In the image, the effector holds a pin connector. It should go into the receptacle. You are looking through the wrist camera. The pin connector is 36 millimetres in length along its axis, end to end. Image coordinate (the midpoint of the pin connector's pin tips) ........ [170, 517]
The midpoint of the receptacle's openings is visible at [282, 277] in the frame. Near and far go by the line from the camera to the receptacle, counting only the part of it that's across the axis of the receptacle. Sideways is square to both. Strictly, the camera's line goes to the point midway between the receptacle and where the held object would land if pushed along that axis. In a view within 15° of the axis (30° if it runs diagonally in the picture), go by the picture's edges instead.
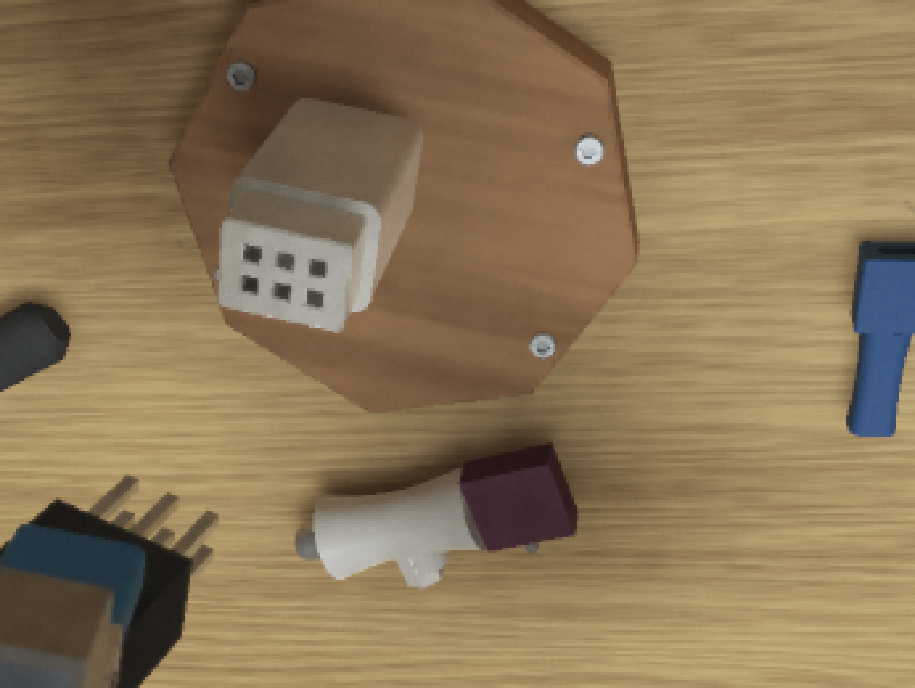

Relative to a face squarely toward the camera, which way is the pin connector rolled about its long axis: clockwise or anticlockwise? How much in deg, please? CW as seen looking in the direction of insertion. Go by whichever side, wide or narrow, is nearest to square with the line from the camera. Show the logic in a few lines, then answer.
Across its leading end, its midline runs from [125, 497] to [216, 537]
Square to the camera, that would run from [132, 480] to [208, 553]
So it's rolled about 28° anticlockwise
=> 28° anticlockwise
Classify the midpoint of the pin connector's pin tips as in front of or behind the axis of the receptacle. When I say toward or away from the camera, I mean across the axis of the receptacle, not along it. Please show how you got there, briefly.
Leading end at [170, 517], receptacle at [282, 277]
Gap along the axis ≈ 61.0 mm
Pushed straight in, it lands at [304, 278]
Its miss has a component of 9.8 px toward the viewer
Scale that way ≈ 5.82 px/mm
Offset = 9.8 / 5.82 = 1.7 mm
=> In front
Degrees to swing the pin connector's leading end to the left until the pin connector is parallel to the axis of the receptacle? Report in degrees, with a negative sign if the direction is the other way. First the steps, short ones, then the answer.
Leading end at [170, 517]
10 mm back along its center line: [122, 566]
If it were straight, that would be at [139, 572]
The difference has a component of 18.0 px to the left
At about 9.57 px/mm, that's 18.0 / 9.57 = 1.9 mm
Its back end leans asin(1.9 / 10) = 11° that way, so its leading end points to the right
=> 11
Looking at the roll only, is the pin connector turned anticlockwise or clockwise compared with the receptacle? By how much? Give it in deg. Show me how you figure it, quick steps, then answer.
Across its leading end, its midline runs from [125, 497] to [216, 537]
Matched to the receptacle, that would run from [125, 500] to [216, 534]
So it's rolled about 4° clockwise
=> 4° clockwise
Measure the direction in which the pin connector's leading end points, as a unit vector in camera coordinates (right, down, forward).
[0.36, -0.52, 0.77]
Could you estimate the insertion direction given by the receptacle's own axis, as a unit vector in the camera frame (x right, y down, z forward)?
[0.18, -0.58, 0.79]
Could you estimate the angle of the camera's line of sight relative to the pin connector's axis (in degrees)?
46
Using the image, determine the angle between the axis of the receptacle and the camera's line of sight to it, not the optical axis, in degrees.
30
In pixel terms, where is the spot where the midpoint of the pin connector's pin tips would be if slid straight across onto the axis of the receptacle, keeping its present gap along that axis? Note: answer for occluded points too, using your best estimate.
[142, 514]
